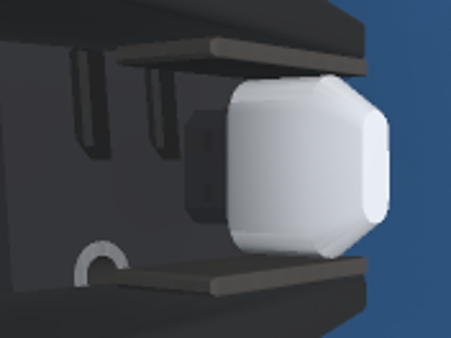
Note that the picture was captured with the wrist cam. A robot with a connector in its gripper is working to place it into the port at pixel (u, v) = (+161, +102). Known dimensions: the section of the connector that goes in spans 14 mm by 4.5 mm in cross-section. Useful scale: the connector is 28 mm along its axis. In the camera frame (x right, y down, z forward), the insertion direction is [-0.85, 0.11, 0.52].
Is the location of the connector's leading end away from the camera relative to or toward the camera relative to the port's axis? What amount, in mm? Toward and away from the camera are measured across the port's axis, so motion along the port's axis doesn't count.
Away, 0.4 mm
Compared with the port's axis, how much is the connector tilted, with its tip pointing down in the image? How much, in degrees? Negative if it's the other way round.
-5.6
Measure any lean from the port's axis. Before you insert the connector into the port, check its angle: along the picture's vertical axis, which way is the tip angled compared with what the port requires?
Up
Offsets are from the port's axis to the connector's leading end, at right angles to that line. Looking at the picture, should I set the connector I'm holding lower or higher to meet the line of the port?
higher
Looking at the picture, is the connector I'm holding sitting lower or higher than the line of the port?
lower
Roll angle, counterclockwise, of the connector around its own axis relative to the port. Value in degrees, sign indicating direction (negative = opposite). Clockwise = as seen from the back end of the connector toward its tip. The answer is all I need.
0.0
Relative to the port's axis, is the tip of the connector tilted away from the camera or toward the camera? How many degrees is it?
Away, 2.4 degrees
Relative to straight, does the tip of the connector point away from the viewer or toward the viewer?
away
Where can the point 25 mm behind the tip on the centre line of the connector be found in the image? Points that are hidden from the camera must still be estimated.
[357, 166]
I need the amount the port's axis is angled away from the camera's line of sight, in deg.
45.2 degrees
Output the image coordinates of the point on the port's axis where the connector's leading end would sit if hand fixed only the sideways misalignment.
[180, 98]
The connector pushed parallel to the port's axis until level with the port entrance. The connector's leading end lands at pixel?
[176, 169]
